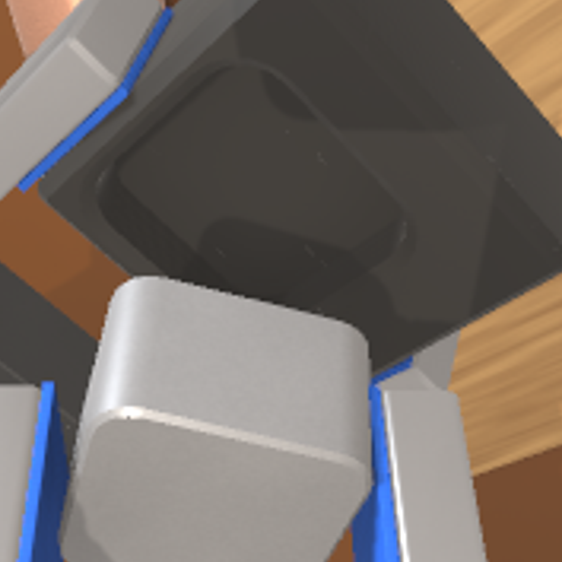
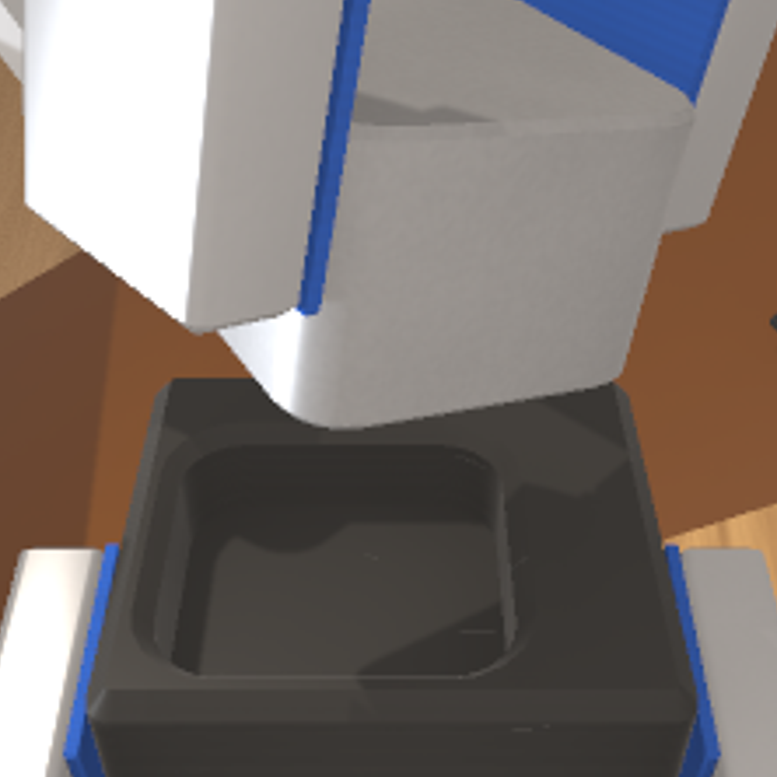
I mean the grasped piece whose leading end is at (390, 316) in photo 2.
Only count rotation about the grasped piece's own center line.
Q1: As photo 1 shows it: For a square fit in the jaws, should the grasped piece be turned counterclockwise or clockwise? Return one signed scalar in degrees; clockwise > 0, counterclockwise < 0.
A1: -14

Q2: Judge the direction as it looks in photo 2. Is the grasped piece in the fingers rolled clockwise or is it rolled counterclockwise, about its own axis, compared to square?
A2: Clockwise

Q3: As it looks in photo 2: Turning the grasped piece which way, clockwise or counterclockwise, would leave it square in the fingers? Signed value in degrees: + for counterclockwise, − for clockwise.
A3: 14

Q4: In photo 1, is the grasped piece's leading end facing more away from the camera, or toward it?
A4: Away
